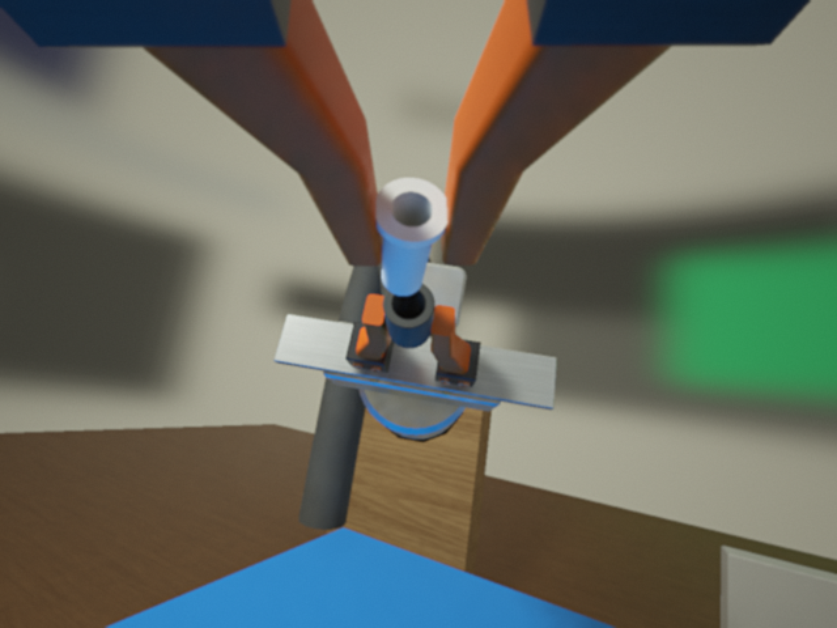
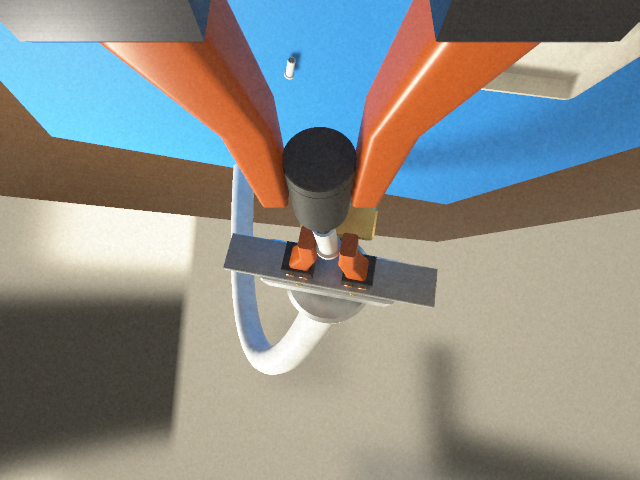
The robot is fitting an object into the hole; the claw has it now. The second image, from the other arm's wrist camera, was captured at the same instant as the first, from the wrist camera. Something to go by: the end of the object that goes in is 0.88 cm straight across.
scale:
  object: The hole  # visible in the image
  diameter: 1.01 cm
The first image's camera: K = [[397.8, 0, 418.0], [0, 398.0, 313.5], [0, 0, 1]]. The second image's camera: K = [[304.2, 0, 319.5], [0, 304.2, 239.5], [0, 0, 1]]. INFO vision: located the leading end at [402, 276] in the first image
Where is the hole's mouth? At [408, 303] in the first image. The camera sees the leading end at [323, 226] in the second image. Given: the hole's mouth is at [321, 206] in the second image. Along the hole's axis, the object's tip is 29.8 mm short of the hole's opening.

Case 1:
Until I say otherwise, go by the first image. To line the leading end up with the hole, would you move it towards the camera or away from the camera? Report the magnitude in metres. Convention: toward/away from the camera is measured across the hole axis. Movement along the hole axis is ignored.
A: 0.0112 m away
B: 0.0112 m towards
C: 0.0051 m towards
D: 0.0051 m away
D

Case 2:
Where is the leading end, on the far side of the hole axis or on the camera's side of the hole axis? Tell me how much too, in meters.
Camera's side, 0.0051 m

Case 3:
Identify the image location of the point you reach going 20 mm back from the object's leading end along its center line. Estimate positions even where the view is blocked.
[409, 224]

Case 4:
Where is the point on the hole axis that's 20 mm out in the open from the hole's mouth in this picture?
[407, 274]

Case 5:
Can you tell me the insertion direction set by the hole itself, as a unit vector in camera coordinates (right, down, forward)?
[0.00, 0.32, 0.95]

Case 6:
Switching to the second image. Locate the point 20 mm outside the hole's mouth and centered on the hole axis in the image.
[322, 230]

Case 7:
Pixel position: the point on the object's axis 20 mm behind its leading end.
[327, 243]

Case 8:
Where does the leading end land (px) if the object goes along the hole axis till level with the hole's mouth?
[321, 189]

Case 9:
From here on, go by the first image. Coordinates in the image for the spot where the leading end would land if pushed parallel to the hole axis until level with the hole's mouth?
[406, 320]

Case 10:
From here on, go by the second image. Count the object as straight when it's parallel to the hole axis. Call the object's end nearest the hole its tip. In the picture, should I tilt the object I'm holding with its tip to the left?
No

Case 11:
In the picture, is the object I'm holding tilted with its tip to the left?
Yes
